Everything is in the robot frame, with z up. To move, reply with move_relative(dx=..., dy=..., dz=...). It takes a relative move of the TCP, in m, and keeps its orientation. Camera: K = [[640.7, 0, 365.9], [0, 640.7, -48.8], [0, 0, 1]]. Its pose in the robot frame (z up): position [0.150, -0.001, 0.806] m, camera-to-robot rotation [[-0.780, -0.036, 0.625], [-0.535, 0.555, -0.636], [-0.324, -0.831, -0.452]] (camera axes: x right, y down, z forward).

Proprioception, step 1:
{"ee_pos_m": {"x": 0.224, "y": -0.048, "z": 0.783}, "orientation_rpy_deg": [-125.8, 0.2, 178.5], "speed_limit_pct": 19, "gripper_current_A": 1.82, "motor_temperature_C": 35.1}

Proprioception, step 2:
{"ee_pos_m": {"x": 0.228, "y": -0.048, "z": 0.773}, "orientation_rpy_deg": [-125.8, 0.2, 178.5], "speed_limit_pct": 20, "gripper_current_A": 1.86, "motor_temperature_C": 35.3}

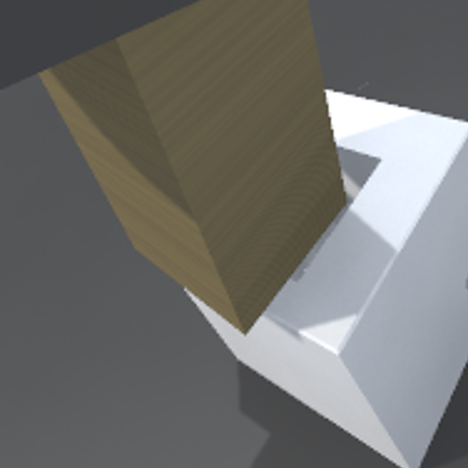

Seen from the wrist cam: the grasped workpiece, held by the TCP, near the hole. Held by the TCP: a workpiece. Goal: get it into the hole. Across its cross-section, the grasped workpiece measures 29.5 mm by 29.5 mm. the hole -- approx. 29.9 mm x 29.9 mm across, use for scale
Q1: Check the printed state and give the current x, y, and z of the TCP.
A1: {"x": 0.228, "y": -0.048, "z": 0.773}

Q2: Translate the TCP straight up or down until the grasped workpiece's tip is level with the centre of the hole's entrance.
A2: move_relative(dx=0.000, dy=0.000, dz=-0.005)
